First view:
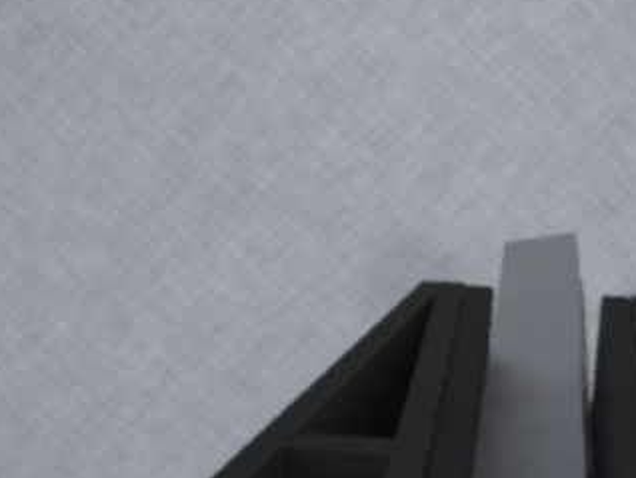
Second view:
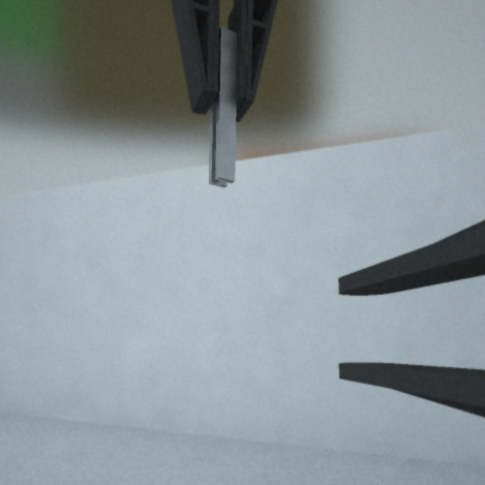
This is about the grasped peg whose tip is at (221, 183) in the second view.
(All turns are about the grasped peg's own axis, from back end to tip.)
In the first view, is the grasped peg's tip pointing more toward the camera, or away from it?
away

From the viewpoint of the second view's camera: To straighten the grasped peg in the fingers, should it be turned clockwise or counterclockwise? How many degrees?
counterclockwise, 13 degrees

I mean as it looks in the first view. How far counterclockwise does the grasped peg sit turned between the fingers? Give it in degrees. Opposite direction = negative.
+13

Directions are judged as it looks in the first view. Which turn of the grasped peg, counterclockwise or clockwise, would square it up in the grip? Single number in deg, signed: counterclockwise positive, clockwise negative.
-13

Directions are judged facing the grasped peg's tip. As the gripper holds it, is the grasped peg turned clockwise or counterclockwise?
clockwise
